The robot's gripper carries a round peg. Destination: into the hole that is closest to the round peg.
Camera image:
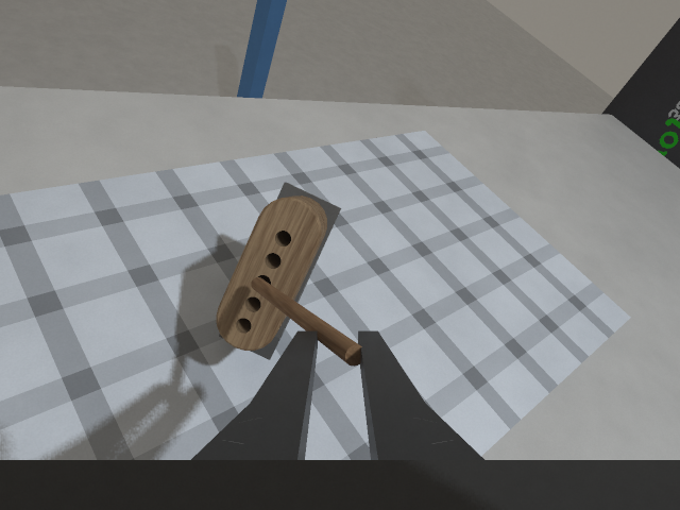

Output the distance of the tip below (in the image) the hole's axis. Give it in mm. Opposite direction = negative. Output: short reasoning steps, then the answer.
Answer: Tip at (257, 283), hole at (262, 282)
Gap along the axis ≈ 8.6 mm
Pushed straight in, it lands at (262, 278)
Its miss has a component of 4.0 px toward the top of the picture
Scale that way ≈ 2.81 px/mm
Offset = 4.0 / 2.81 = 1.4 mm
So: -1.4
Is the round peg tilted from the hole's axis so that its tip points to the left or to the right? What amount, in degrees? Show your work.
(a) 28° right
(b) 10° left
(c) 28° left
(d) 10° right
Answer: Tip at (257, 283)
50 mm back along its center line: (315, 326)
If it were straight, that would be at (211, 328)
The difference has a component of 99.7 px to the right
At about 4.26 px/mm, that's 99.7 / 4.26 = 23.4 mm
Its tail end leans asin(23.4 / 50) = 28° that way, so its tip points to the left
So: c
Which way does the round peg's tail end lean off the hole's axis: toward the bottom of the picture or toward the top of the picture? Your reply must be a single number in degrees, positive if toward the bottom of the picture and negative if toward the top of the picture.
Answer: 1
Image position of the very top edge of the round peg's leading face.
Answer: (257, 277)
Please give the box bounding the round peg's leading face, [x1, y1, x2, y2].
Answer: [251, 277, 264, 290]
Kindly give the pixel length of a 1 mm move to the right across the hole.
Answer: 2.8
